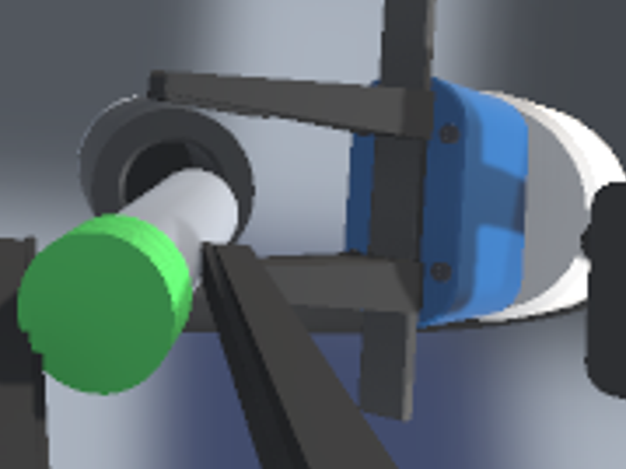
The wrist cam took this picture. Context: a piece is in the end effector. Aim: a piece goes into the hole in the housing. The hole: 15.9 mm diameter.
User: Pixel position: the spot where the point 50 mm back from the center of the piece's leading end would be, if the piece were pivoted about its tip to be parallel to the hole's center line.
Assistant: x=283, y=294
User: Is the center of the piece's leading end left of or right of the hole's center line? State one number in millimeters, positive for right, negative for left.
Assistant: -0.3
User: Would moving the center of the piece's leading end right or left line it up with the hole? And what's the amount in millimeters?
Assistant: right, 0.3 mm
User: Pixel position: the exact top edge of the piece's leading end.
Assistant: x=195, y=172
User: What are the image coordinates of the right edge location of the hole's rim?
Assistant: x=221, y=190
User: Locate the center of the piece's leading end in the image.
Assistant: x=195, y=211
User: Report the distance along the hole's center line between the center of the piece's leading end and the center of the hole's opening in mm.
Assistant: Hard to tell when looking along the axis: roughly 17 to 37 mm. A look from the side would settle it.
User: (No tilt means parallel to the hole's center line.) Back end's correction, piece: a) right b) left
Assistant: a
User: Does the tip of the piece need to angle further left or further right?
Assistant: Further left
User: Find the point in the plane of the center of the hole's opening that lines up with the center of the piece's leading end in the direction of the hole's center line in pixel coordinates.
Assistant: x=171, y=187
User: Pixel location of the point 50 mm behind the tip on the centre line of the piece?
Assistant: x=125, y=281
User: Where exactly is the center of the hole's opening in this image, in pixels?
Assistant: x=173, y=190
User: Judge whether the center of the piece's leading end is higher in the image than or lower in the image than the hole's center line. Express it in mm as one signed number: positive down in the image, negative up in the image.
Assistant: -0.5
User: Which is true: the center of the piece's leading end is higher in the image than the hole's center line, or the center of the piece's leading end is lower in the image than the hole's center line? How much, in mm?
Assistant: higher, 0.5 mm
